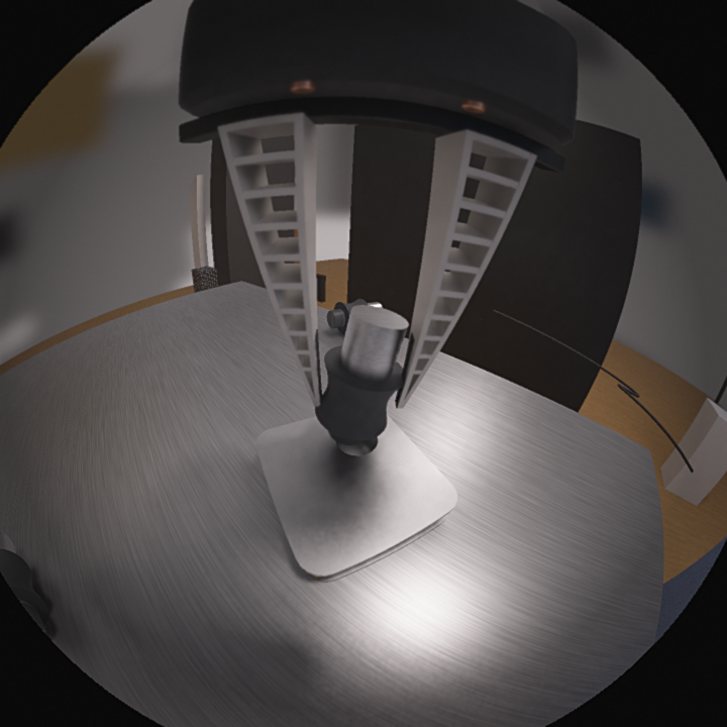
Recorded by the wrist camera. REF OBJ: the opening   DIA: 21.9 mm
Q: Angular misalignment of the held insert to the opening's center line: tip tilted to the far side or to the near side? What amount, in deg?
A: 0.5° to the near side
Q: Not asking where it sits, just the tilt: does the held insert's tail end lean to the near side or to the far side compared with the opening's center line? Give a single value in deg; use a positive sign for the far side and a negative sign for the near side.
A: +0.5
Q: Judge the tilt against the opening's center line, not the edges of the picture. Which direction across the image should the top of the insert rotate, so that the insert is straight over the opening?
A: Left
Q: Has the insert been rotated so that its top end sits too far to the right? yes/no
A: yes
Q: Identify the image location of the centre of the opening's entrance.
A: (357, 439)
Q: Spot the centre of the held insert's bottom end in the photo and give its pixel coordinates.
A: (346, 431)
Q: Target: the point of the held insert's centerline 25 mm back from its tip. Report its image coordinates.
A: (357, 392)
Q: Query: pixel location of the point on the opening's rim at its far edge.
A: (357, 424)
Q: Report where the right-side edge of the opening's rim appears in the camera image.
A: (378, 440)
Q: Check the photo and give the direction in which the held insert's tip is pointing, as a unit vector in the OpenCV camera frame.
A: [-0.23, 0.85, 0.48]
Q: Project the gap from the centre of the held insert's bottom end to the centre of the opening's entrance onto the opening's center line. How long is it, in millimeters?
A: 6.0 mm
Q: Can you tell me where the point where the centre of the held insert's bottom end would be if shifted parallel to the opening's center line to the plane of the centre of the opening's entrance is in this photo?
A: (345, 439)
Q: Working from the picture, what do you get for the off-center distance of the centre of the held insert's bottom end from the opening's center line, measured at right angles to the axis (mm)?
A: 5.7
